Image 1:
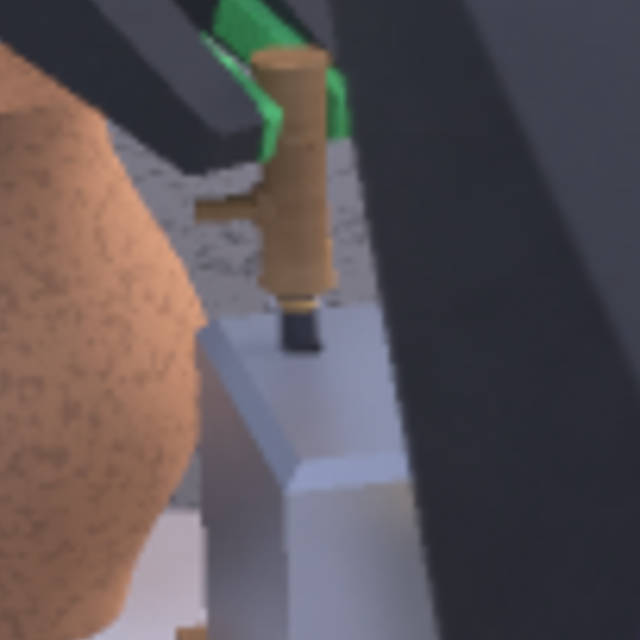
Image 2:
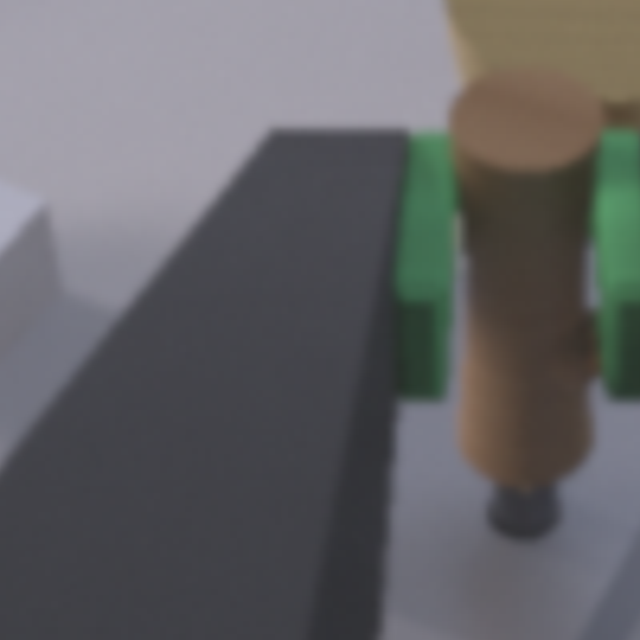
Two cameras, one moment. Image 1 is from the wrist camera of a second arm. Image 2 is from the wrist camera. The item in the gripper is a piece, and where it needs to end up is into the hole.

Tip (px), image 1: [299, 341]
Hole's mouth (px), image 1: [301, 347]
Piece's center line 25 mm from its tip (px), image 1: [290, 81]
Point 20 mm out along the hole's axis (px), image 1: [294, 139]
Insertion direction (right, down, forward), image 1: [0.05, 0.98, 0.18]
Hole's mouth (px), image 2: [524, 509]
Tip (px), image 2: [526, 506]
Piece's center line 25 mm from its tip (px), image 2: [526, 155]
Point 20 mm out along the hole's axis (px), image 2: [523, 237]
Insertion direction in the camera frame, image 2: [0.00, 0.71, 0.70]
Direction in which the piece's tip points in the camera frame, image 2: [0.00, 0.71, 0.70]
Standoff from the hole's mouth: 0.001 m
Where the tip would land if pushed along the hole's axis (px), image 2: [526, 512]
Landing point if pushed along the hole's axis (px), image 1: [299, 346]
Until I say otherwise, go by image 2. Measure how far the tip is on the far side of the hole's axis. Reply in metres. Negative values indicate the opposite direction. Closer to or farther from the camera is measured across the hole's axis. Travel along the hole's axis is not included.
0.000
